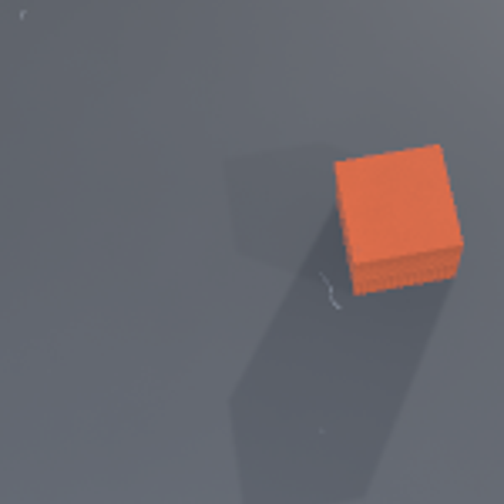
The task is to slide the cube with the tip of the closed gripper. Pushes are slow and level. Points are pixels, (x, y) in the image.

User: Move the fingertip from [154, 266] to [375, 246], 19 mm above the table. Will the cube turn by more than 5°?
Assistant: Yes

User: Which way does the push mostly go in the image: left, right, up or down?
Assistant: right
